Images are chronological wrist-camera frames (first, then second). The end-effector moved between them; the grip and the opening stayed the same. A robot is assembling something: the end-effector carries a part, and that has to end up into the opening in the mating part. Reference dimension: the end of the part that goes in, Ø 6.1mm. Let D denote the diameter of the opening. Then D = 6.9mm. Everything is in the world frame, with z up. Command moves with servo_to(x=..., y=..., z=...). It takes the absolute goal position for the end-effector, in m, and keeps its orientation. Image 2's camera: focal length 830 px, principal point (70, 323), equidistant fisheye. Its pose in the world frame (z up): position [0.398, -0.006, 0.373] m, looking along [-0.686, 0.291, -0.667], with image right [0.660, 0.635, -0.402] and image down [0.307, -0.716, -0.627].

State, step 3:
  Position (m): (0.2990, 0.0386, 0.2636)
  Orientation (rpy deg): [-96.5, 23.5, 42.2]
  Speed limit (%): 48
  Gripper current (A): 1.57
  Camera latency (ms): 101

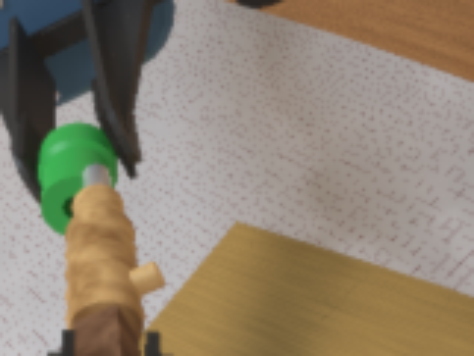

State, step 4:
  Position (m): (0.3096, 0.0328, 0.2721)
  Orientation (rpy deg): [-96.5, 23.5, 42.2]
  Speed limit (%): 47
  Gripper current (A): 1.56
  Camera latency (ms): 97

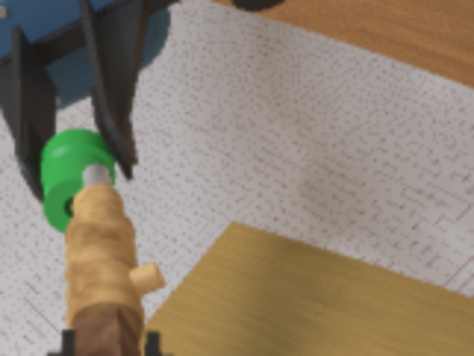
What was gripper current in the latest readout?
1.56 A
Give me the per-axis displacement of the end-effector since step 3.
(0.0106, -0.0058, 0.0085)
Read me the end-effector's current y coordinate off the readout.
0.0328 m
